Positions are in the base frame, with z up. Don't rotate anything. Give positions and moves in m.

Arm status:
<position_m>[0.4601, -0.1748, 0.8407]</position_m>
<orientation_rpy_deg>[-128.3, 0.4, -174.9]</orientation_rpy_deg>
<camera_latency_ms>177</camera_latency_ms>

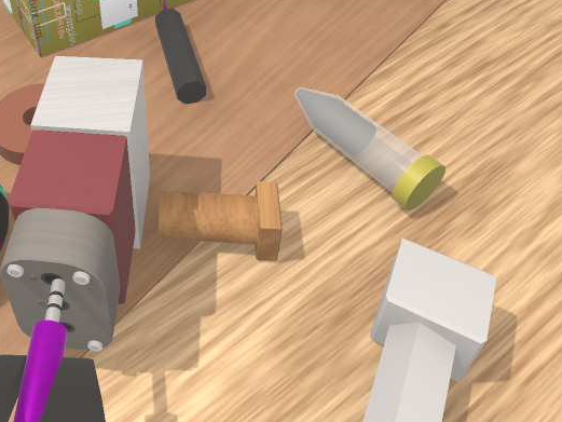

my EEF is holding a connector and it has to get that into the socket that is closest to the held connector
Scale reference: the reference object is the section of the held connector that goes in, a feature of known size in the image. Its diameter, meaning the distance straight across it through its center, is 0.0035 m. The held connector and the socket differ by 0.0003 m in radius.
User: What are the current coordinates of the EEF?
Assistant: [0.4601, -0.1748, 0.8407]
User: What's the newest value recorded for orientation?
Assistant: [-128.3, 0.4, -174.9]
